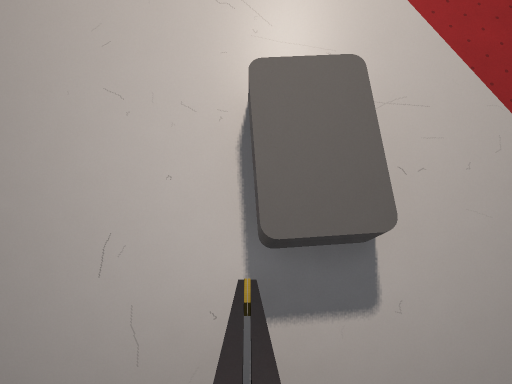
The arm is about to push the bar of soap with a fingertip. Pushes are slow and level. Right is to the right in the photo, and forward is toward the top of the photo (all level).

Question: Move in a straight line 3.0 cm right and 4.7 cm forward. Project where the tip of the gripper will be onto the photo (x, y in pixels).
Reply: [311, 183]

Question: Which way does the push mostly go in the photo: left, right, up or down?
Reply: up

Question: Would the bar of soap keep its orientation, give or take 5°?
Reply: No

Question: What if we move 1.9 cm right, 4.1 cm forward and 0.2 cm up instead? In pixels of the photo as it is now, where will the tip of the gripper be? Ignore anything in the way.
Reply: [288, 194]

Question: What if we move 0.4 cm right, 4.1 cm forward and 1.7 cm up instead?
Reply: [256, 182]
